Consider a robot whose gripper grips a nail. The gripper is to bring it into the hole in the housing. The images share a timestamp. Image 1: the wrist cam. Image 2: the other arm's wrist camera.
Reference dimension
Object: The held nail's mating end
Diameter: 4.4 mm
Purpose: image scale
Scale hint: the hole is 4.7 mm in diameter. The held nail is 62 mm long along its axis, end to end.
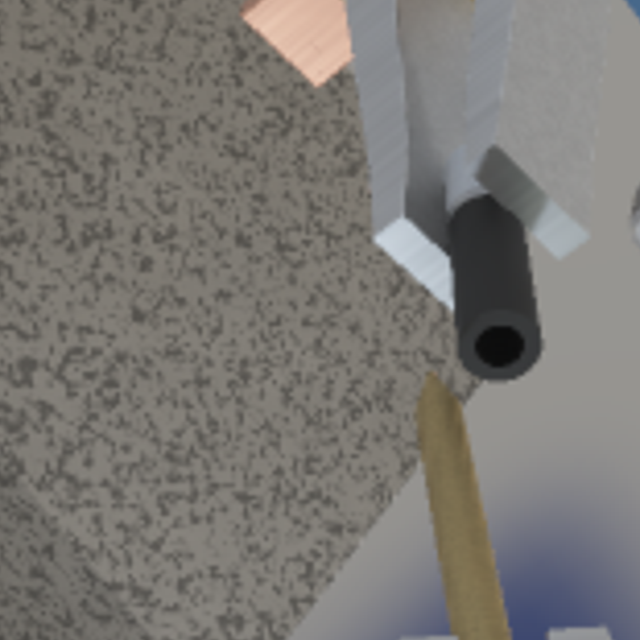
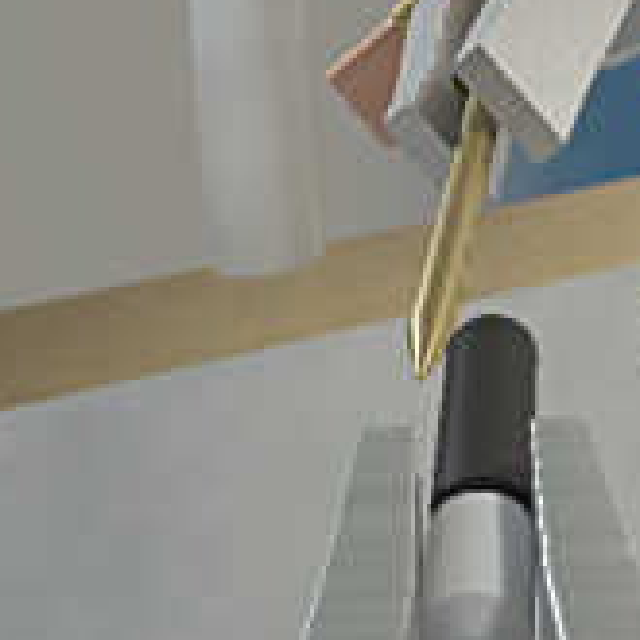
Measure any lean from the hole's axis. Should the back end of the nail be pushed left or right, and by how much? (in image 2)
Left, 4°
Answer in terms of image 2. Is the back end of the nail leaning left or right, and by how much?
Right, 4°
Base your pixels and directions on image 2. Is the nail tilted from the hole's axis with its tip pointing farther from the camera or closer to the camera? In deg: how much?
3° farther
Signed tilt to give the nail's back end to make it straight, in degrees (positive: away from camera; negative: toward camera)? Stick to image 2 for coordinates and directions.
+3°
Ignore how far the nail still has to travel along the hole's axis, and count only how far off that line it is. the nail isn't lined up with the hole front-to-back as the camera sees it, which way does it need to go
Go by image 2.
forward, toward the camera
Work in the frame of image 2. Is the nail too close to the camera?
No.
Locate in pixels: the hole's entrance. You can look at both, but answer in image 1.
(499, 346)
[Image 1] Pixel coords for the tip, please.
(430, 373)
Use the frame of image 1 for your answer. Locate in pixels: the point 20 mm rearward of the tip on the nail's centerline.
(456, 505)
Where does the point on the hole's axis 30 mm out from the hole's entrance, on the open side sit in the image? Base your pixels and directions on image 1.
(523, 559)
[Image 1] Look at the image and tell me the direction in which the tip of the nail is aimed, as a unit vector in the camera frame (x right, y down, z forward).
[-0.18, -0.43, 0.88]
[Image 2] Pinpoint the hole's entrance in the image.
(492, 354)
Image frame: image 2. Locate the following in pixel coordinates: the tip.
(419, 378)
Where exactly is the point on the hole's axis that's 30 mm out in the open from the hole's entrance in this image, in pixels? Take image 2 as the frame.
(502, 196)
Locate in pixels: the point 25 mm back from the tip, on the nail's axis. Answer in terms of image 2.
(454, 231)
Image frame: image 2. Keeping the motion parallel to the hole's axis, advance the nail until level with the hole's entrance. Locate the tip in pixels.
(419, 380)
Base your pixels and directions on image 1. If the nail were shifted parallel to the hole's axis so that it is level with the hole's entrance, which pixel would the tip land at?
(430, 371)
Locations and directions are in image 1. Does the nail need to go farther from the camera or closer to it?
Closer to the camera, by 2 mm.
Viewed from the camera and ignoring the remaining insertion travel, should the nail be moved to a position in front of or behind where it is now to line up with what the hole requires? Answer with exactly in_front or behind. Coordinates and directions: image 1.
in_front
